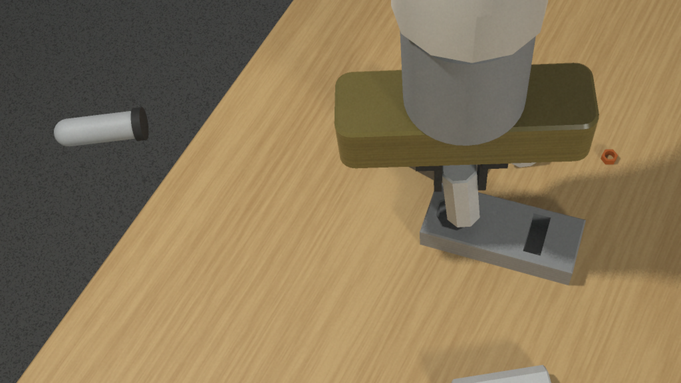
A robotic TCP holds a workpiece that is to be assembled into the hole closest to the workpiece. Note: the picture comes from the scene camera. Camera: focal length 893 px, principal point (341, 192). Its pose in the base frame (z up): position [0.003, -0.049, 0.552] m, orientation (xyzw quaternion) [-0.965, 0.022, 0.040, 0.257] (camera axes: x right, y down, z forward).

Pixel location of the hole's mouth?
(454, 212)

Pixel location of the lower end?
(463, 213)

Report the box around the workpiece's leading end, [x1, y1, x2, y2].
[448, 201, 477, 226]

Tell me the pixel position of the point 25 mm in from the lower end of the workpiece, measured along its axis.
(461, 194)

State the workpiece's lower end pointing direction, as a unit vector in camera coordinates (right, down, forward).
[0.16, 0.51, 0.85]

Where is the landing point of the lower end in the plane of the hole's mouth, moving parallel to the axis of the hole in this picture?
(463, 218)

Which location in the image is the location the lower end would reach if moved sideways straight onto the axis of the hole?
(454, 208)

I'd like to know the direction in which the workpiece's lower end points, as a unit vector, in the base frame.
[0.07, -0.02, -1.00]

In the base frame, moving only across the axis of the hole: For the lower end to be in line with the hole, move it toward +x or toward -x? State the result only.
-x

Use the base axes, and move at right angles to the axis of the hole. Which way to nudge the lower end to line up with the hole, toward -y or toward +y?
+y

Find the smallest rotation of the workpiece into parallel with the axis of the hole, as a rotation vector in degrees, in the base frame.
[1, 4, 0]

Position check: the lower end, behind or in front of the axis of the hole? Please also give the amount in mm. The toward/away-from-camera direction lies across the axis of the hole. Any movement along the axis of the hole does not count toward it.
In front, 4 mm

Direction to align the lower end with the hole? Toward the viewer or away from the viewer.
Away

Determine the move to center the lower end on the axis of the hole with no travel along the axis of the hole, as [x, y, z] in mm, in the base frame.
[-5.2, 4.6, 0.0]

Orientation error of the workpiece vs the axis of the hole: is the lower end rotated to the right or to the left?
Right

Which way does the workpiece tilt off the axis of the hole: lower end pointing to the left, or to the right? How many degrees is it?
Right, 4 deg

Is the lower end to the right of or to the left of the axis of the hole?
Right
